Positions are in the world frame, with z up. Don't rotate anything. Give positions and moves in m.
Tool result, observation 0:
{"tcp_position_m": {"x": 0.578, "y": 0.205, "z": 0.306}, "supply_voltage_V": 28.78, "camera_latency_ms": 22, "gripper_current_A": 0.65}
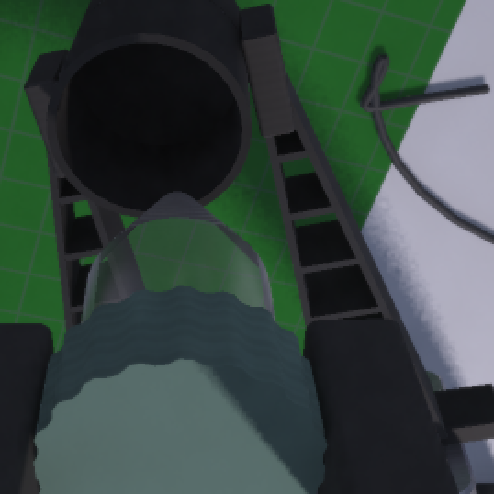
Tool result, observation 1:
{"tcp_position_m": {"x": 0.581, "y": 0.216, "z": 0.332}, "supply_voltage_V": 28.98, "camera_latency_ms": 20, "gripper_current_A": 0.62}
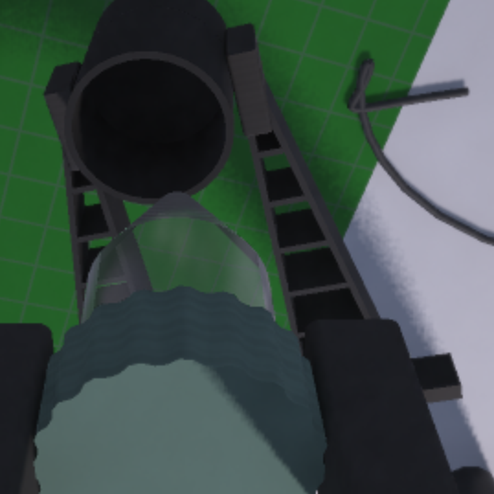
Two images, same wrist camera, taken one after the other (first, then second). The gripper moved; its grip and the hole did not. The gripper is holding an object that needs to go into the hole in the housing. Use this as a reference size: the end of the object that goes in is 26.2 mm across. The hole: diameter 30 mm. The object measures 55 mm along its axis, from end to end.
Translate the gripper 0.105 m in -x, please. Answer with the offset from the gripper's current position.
{"x": -0.105, "y": 0.000, "z": 0.000}

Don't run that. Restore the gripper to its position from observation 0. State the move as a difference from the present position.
{"x": -0.003, "y": -0.011, "z": -0.026}
